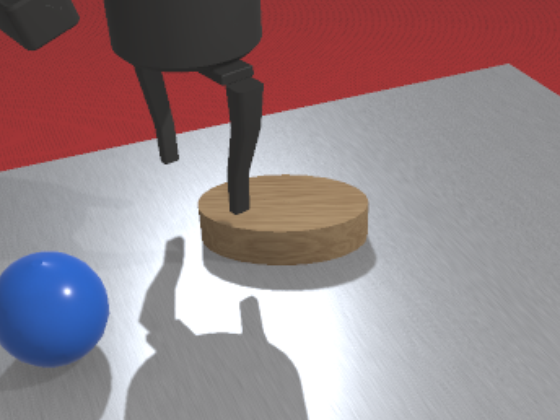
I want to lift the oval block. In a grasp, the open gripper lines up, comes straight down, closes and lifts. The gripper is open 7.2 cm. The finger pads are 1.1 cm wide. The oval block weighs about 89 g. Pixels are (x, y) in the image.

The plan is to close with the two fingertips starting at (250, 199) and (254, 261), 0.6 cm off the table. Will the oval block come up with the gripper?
Yes
